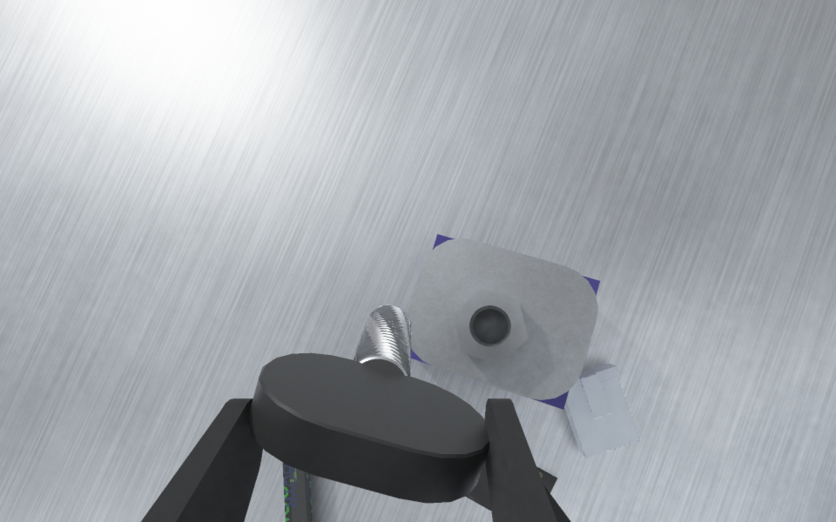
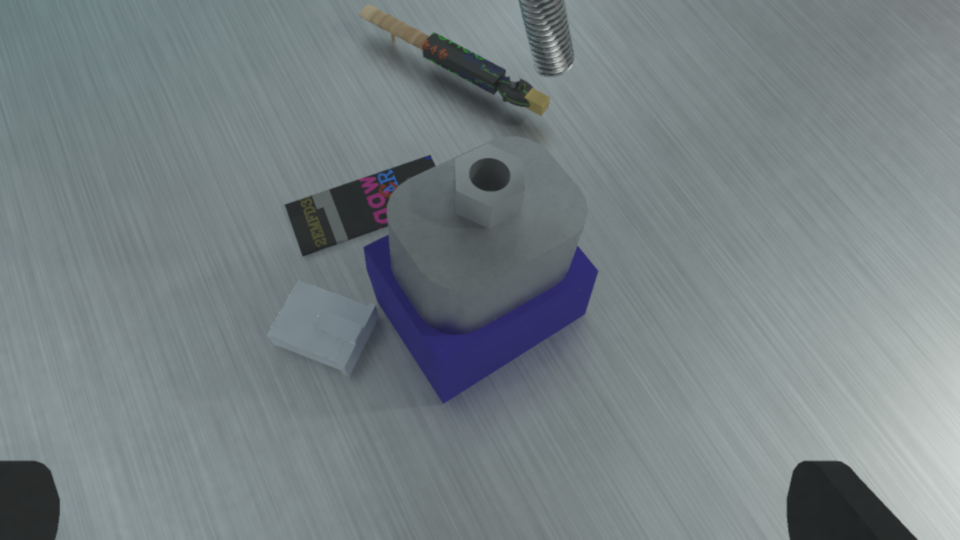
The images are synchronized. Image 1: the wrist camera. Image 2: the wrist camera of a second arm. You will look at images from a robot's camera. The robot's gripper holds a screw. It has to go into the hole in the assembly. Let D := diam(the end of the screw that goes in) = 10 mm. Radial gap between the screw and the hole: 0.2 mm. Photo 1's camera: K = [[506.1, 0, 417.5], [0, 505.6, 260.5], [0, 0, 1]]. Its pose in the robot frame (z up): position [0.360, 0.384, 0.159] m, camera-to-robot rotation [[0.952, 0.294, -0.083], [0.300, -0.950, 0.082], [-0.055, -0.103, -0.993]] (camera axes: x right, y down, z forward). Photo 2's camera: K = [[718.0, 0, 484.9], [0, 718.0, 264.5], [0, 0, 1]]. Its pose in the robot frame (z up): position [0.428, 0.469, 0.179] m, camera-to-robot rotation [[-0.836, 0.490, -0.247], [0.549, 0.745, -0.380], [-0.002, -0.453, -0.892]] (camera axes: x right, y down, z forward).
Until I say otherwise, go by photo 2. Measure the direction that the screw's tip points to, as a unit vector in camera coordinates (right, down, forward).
[0.23, 0.53, 0.81]

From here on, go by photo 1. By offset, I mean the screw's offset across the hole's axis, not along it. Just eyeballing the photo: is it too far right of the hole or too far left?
It's too far left.

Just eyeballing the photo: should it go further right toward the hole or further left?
It should go further right.

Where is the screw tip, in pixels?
(388, 325)

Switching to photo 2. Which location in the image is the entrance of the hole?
(489, 174)

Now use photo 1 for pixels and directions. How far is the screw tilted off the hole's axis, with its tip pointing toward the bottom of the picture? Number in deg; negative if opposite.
-16

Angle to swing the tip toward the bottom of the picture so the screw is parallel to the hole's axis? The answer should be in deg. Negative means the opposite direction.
16

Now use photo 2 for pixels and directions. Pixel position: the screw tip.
(554, 63)

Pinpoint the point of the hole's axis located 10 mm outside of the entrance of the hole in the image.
(493, 149)

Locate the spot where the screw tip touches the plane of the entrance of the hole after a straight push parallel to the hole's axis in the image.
(541, 125)

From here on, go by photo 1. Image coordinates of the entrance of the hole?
(490, 326)

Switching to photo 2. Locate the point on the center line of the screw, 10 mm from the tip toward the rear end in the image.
(547, 30)

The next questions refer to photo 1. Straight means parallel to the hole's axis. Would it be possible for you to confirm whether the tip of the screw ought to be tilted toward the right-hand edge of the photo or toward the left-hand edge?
It ought to be tilted toward the right-hand edge.

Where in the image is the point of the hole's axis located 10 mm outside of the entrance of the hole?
(490, 325)

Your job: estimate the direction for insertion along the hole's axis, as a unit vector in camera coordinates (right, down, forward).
[0.14, 0.13, 0.98]

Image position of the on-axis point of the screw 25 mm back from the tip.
(381, 366)

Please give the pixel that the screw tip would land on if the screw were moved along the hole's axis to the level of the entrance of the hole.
(405, 326)

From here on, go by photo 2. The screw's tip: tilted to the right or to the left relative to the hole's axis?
Right

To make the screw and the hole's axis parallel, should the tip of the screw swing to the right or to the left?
Left
